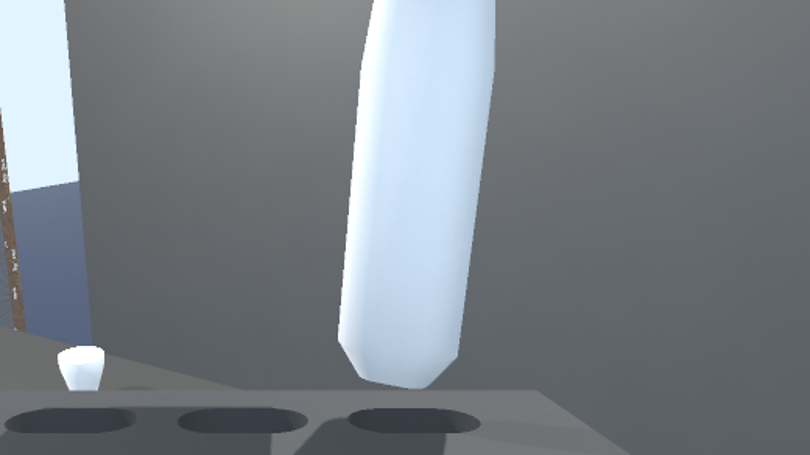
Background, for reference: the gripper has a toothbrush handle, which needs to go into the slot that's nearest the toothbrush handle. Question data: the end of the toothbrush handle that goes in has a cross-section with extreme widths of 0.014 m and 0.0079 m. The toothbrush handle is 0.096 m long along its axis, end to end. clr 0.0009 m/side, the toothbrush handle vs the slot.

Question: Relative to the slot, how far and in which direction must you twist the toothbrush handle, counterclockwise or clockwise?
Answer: Twist it 23° counterclockwise.
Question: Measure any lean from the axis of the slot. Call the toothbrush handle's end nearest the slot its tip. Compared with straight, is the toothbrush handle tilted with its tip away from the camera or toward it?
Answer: It's tilted with its tip away from the camera.
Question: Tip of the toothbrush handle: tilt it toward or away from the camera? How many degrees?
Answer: Toward, 5°
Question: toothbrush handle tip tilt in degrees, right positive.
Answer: -5
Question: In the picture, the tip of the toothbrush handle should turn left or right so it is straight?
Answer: right
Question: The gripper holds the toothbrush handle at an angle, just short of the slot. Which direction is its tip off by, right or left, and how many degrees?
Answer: Left, 5 degrees
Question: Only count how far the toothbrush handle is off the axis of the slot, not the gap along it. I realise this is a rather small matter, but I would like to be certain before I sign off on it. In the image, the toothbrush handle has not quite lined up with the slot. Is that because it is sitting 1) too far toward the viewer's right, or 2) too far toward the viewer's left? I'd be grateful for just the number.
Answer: 2
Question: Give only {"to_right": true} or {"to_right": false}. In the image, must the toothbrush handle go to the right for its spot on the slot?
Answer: {"to_right": true}
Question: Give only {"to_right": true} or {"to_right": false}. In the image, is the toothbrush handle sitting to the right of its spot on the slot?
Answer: {"to_right": false}
